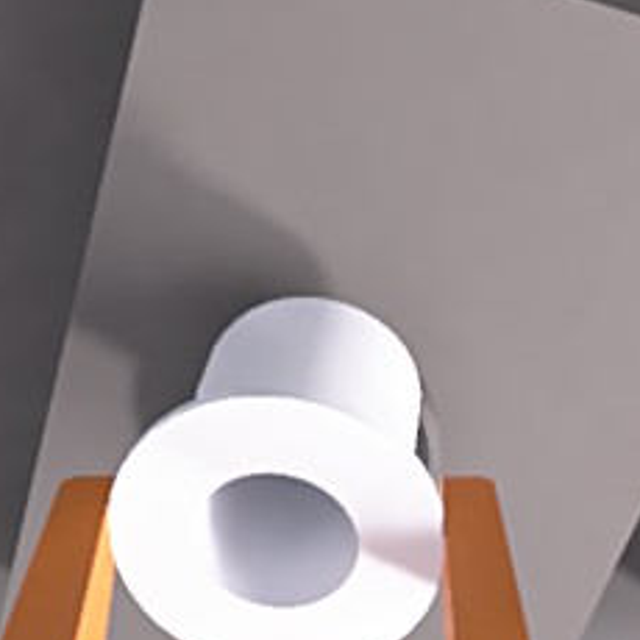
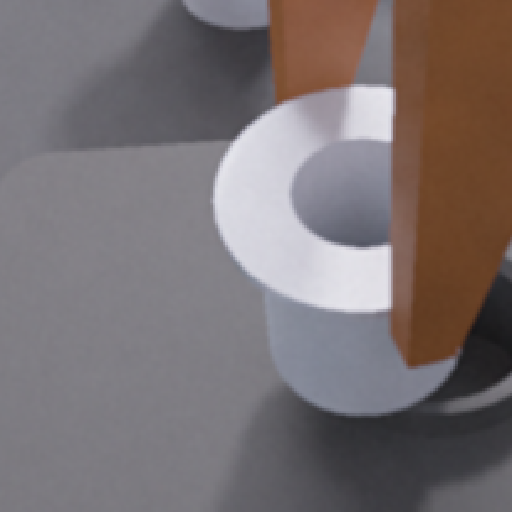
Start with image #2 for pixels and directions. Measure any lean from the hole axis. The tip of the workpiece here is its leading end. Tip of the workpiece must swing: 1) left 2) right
2

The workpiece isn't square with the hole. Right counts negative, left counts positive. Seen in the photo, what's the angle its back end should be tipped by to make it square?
2°

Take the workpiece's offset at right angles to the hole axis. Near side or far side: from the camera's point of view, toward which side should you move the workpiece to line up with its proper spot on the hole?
Far side

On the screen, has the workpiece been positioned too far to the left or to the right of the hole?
It has been positioned too far to the left.

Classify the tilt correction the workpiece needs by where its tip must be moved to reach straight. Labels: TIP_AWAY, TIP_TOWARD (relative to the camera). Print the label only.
TIP_TOWARD

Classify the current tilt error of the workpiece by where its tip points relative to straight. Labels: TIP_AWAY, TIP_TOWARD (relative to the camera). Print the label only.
TIP_AWAY

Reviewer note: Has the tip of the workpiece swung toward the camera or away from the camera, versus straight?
The tip has swung 5° away from the camera.
